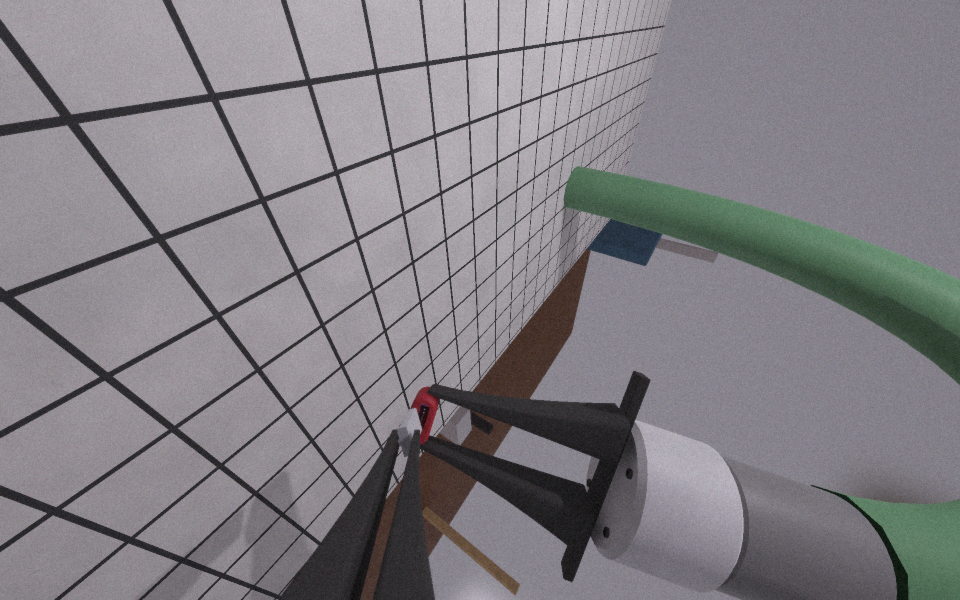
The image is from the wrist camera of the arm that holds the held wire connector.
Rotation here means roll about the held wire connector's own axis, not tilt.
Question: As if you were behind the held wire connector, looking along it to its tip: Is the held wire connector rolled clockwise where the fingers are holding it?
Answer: no

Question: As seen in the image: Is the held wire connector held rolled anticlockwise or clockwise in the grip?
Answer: anticlockwise
